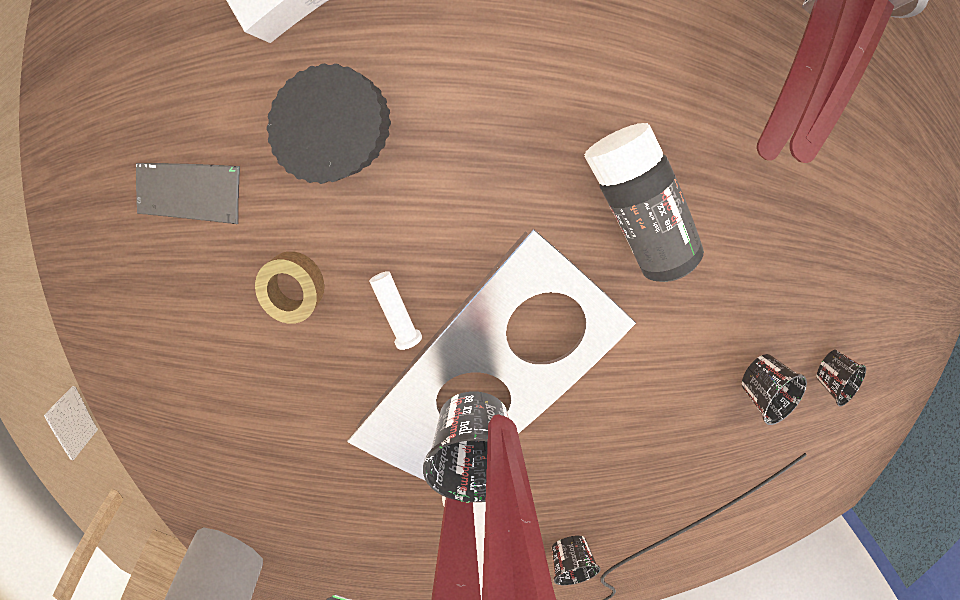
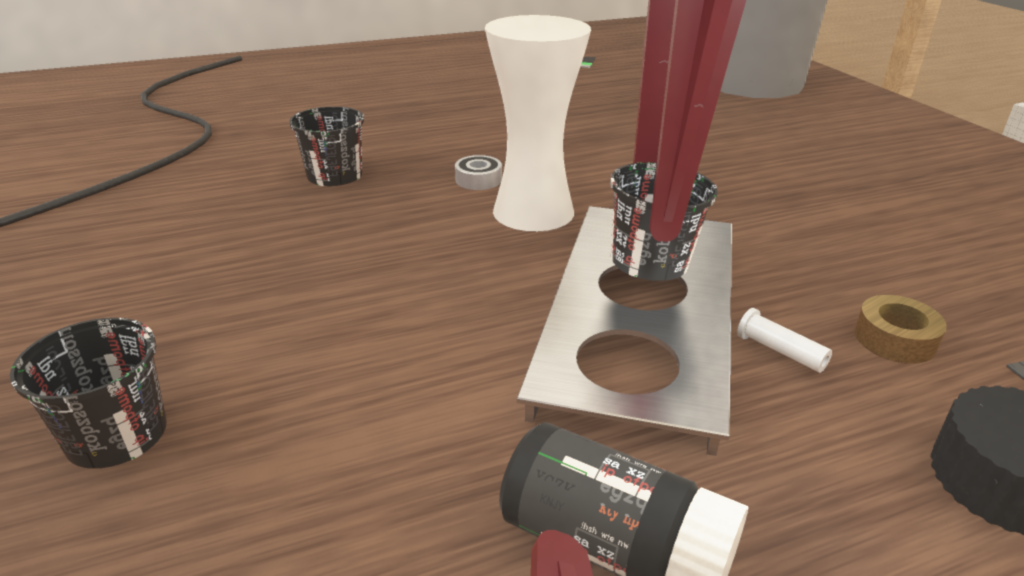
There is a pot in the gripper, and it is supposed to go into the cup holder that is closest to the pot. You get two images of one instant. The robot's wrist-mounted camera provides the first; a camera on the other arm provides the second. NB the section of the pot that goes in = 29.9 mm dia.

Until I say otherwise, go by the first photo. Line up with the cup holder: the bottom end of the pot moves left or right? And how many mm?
Right, 0.6 mm

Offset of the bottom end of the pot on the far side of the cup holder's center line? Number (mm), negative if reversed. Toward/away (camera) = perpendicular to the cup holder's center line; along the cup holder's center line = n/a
-1.3

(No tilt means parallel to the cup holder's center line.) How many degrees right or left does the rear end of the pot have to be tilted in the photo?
3.1° right.
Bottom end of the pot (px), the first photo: (473,418)
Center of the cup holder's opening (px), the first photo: (473,402)
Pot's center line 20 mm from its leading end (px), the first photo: (474,450)
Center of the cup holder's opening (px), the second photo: (642,284)
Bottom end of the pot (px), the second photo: (649,260)
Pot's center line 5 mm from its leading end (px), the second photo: (651,248)
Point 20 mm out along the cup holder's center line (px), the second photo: (648,240)
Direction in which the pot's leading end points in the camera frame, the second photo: [-0.07, 0.84, 0.54]
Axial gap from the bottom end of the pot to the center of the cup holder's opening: 12.0 mm
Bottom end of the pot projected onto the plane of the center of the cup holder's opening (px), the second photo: (646,286)
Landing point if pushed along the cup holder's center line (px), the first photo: (472,400)

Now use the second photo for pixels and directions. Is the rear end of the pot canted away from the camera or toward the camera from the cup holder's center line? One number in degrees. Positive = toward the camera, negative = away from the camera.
-1.2
